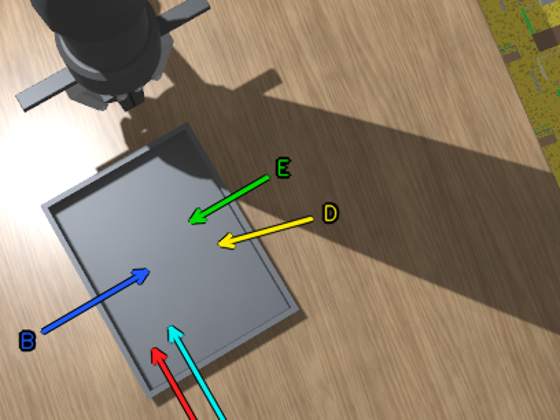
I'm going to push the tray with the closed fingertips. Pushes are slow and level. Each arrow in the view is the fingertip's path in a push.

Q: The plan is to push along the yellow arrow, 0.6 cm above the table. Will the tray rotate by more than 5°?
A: No.
